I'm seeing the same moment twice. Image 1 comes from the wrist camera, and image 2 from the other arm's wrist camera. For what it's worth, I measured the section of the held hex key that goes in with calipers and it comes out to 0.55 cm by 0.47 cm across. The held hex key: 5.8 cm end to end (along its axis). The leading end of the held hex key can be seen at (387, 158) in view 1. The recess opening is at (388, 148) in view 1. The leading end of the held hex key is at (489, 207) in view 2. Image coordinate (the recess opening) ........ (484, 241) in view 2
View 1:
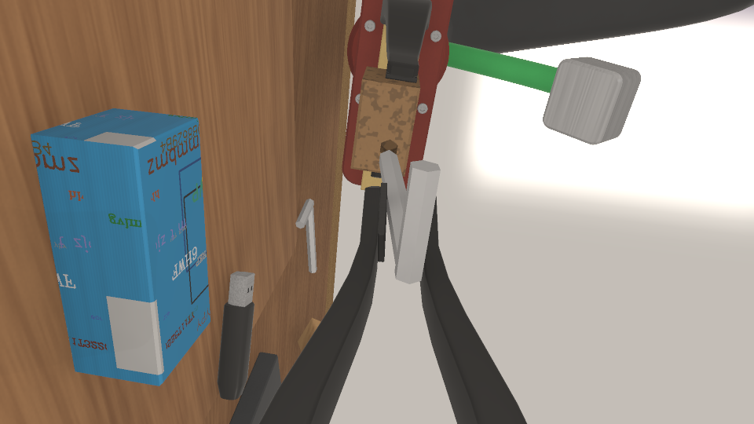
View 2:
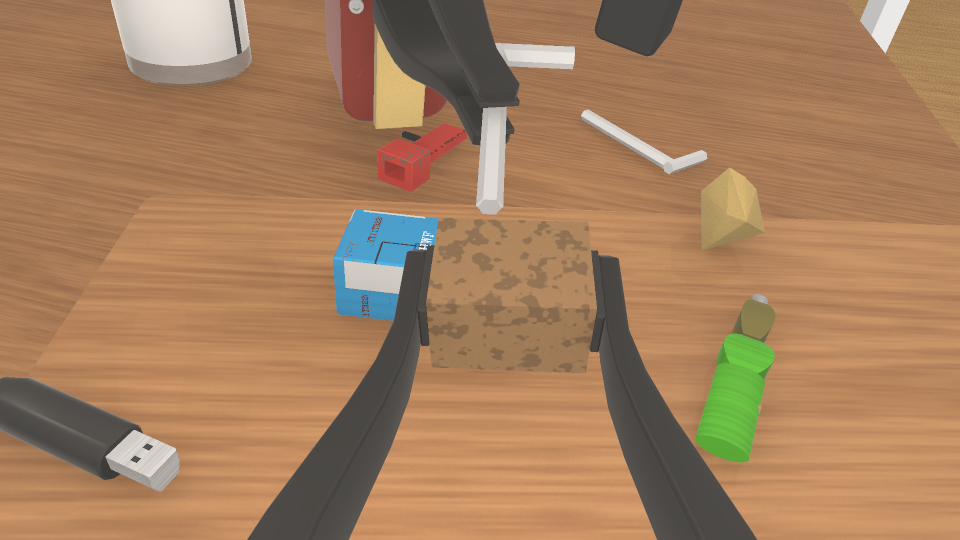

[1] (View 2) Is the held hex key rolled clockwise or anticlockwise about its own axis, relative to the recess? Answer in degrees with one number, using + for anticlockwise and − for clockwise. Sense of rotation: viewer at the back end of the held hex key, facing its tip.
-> 2
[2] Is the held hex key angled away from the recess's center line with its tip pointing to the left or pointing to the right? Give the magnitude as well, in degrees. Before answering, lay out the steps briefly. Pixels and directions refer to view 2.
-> Tip at (489, 207)
50 mm back along its center line: (497, 65)
If it were straight, that would be at (497, 83)
The difference has a component of 1.4 px to the left
At about 3.98 px/mm, that's 1.4 / 3.98 = 0.4 mm
Its back end leans asin(0.4 / 50) = 0° that way
Answer: 0°
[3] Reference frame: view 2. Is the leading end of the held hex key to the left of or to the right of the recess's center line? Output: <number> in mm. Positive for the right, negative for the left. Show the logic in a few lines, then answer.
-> Tip at (489, 207), recess at (484, 241)
Gap along the axis ≈ 10.3 mm
Pushed straight in, it lands at (487, 241)
Its miss has a component of 2.6 px to the right
Scale that way ≈ 5.3 px/mm
Offset = 2.6 / 5.3 = 0.5 mm
Answer: 0.5
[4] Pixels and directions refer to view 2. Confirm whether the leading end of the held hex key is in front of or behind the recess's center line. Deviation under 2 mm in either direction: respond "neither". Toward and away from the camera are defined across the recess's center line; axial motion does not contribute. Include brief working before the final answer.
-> View 2: tip at (489, 207), recess at (484, 241)
View 1: tip at (387, 158), recess at (388, 148)
Let g be the gap along the axis, d the offset away from view 2's camera, and s the offset to the right in view 2
s ≈ 0.5 mm
In view 2 it looks 6.9 mm out along the axis: 0.67 g - 0.74 d = 6.9
In view 1 it looks 0.0 mm across the axis (right is positive): -1.0 d + 0.03 s = 0.0
Solving: g = 10.3 mm, d = 0.0 mm
Answer: neither
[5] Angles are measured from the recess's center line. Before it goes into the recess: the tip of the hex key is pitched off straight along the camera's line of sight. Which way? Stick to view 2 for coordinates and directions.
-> Away from the lens
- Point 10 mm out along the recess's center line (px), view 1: (387, 159)
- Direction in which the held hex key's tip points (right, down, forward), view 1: [-0.05, -0.44, 0.90]
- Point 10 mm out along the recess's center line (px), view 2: (487, 207)
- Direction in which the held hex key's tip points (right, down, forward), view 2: [-0.05, 0.77, -0.64]
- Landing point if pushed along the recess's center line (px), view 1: (388, 147)
